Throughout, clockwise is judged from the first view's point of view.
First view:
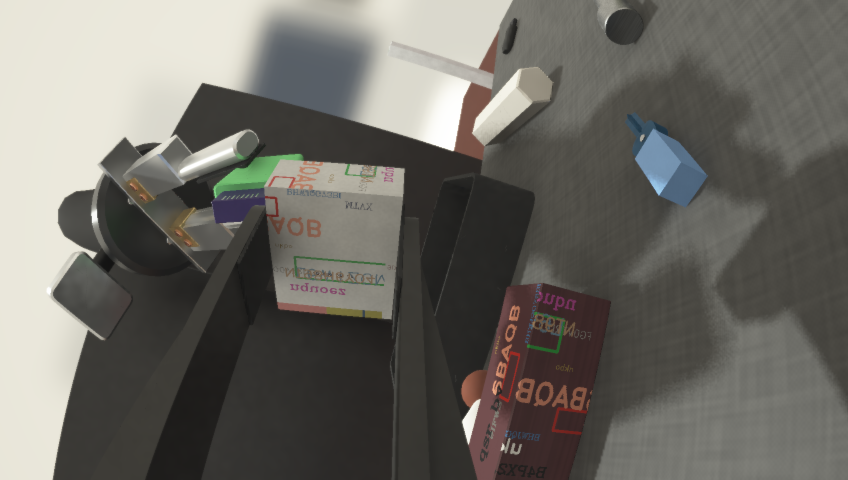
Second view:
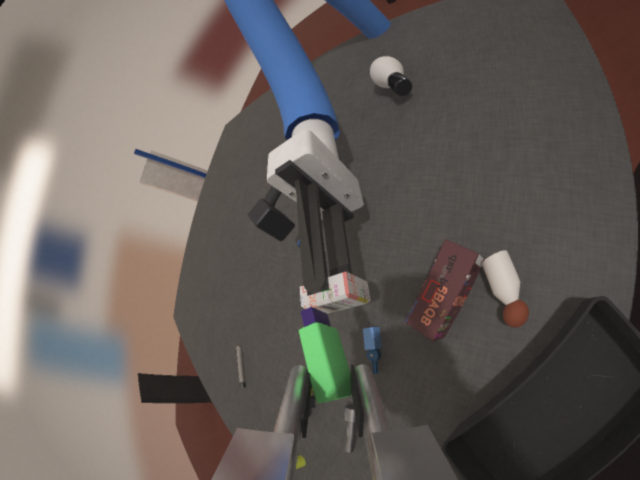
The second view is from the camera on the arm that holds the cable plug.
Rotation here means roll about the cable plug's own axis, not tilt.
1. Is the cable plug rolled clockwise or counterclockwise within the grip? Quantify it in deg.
clockwise, 29 degrees
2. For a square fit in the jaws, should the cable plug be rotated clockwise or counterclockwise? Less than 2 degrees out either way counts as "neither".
counterclockwise
